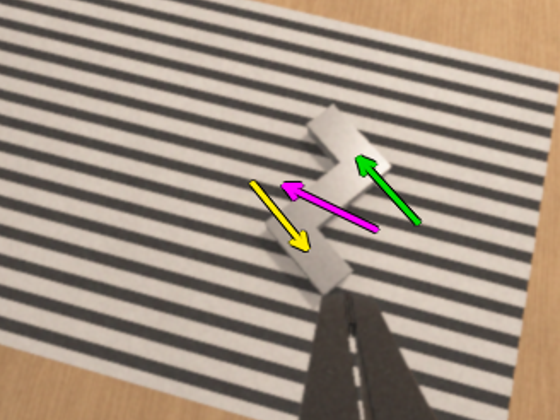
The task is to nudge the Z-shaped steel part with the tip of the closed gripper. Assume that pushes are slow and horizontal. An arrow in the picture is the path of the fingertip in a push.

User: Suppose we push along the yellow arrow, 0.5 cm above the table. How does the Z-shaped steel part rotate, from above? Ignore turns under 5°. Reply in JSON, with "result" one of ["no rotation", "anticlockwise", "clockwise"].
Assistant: {"result": "anticlockwise"}

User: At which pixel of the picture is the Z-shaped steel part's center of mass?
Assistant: (328, 197)

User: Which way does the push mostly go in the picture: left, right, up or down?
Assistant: down
